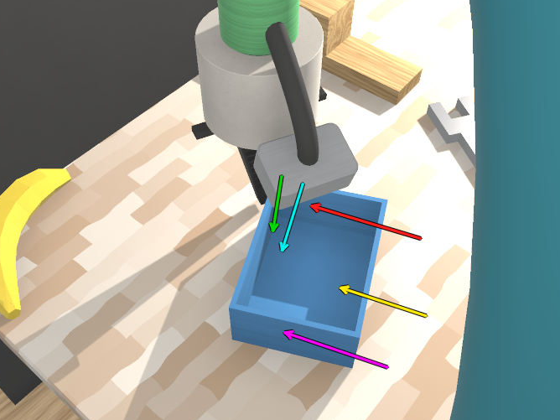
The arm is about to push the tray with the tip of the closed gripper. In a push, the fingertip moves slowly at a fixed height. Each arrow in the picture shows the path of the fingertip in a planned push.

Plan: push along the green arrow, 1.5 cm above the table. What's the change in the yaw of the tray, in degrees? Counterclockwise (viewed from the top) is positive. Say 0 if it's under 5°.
14
